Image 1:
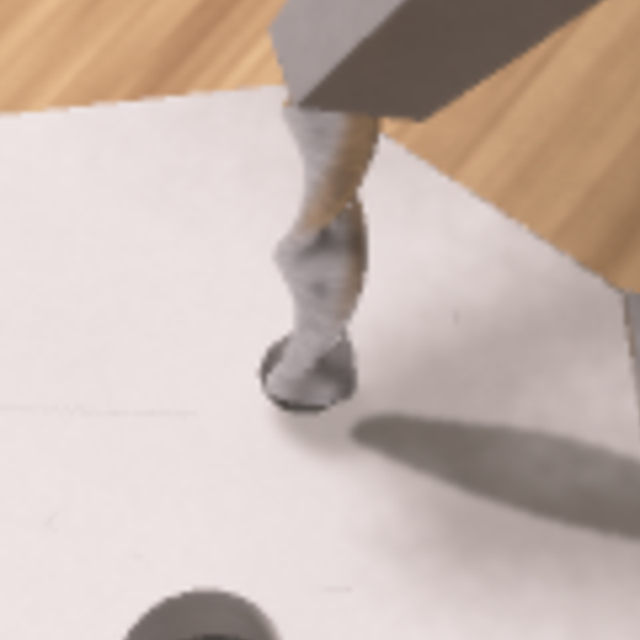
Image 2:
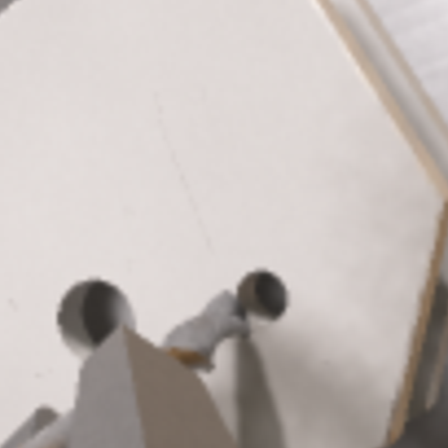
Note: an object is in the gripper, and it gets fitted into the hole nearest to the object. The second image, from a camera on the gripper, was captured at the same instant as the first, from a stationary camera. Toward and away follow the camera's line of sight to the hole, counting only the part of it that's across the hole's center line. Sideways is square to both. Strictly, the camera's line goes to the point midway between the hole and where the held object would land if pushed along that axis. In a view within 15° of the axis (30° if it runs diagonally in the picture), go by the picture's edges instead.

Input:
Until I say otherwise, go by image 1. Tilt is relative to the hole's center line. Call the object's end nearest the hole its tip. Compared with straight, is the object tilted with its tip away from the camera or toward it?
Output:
It's tilted with its tip toward the camera.
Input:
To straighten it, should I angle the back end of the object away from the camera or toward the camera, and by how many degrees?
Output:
Toward the camera, 2 degrees
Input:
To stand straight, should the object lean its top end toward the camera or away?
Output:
toward
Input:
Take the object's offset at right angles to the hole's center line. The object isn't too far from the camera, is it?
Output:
No, it isn't.
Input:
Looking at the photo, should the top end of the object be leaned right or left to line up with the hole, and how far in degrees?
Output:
Left, 6°
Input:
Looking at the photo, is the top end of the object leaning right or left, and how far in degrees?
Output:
Right, 6°
